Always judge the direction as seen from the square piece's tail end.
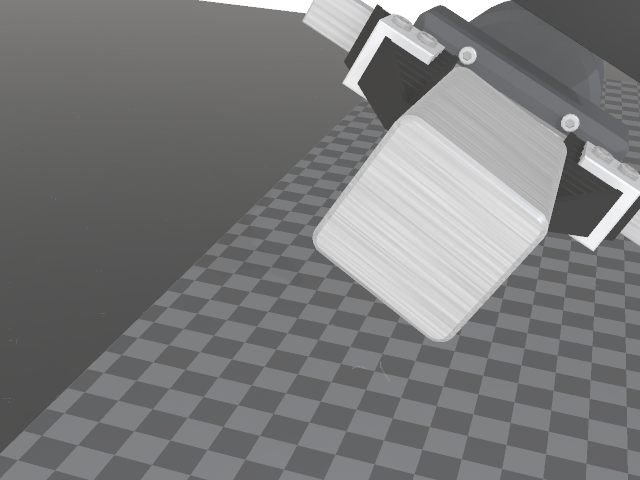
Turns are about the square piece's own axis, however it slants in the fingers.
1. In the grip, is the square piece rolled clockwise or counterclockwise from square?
Counterclockwise
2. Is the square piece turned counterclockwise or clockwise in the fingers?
Counterclockwise
